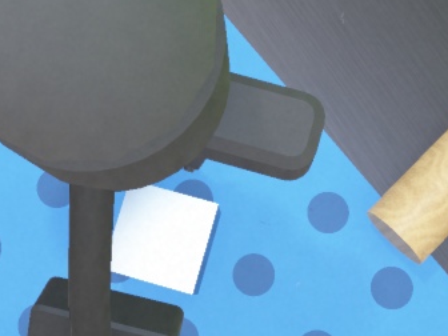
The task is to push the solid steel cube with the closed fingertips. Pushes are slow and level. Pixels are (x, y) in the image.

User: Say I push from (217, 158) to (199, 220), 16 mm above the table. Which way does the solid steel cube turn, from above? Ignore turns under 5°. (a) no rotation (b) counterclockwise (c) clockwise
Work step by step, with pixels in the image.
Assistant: In the image, it goes mostly down.
The center of mass is at (165, 239).
The push's line passes right of the center of mass.
Pushing down, right of the center of mass, turns it clockwise.
Answer: c
